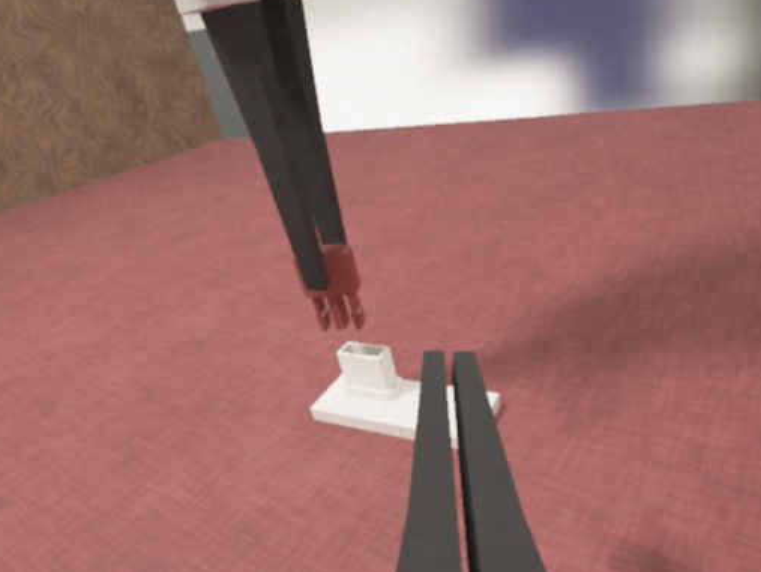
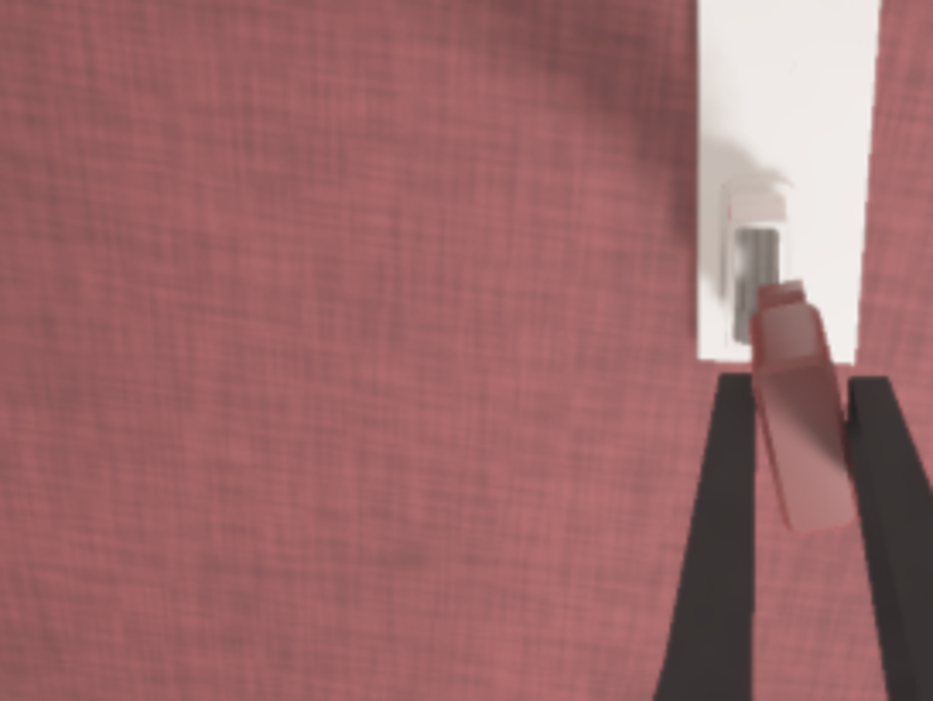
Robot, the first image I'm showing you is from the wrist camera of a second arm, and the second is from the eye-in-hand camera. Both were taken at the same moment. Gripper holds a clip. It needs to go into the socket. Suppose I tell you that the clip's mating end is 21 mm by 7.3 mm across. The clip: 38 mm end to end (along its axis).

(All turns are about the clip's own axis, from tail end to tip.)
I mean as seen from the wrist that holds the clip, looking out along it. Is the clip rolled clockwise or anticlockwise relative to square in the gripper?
Anticlockwise
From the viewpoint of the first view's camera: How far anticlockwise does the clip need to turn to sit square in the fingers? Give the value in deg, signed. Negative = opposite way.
-12.8
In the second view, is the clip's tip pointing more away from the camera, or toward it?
Away
